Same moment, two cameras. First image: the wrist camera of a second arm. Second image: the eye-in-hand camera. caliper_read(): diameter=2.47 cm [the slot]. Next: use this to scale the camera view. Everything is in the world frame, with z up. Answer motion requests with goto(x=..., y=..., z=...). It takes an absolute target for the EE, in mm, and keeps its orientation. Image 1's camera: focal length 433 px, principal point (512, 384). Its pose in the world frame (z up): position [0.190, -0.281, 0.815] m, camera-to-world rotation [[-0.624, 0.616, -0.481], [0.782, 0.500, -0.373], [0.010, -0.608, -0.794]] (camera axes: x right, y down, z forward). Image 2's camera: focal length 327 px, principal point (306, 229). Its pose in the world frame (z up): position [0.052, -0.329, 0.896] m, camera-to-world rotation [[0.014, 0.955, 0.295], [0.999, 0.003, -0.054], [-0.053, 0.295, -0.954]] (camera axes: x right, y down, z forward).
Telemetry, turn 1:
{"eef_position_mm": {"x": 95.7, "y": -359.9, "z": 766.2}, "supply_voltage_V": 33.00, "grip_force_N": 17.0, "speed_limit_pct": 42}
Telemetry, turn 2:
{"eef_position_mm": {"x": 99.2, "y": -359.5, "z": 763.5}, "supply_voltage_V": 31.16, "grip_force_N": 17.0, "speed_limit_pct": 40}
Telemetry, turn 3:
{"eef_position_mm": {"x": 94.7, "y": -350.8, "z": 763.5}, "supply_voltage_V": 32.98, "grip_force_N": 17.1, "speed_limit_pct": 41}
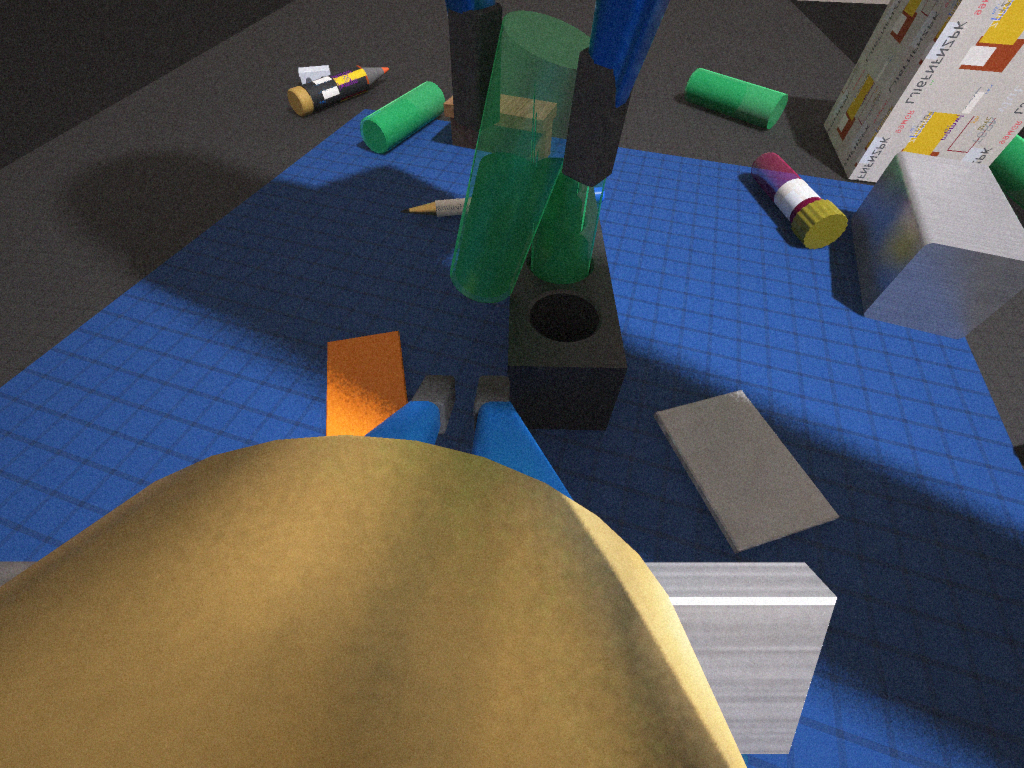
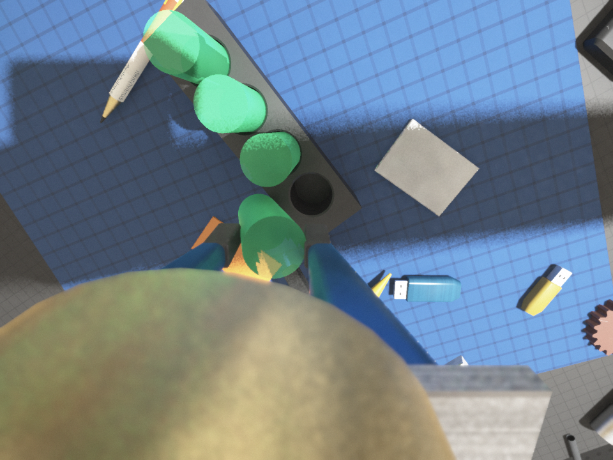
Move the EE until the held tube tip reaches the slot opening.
goto(x=85.1, y=-320.7, z=757.4)

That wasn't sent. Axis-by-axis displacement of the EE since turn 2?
{"x": -4.5, "y": 8.7, "z": 0.0}
